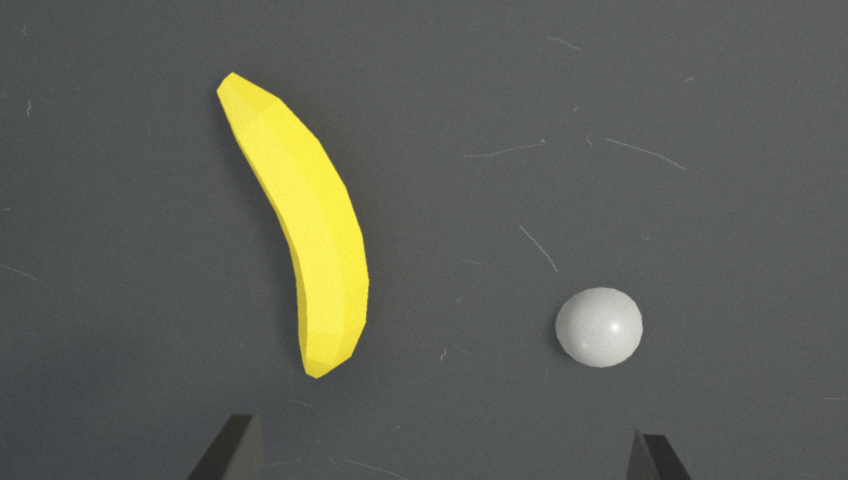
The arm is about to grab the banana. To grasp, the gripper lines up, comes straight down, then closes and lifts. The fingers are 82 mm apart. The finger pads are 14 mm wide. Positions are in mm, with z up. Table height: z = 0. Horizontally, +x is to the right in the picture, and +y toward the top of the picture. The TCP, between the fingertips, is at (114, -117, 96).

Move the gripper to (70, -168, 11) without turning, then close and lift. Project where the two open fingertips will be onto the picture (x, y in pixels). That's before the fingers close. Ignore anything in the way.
(237, 380) and (441, 390)

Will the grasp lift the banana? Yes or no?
No

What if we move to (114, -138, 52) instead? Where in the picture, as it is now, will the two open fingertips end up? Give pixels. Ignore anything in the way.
(314, 386) and (580, 398)

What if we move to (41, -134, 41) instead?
(105, 350) and (349, 360)

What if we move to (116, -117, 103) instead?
(265, 457) and (651, 477)

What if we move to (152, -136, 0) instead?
(441, 301) and (655, 309)
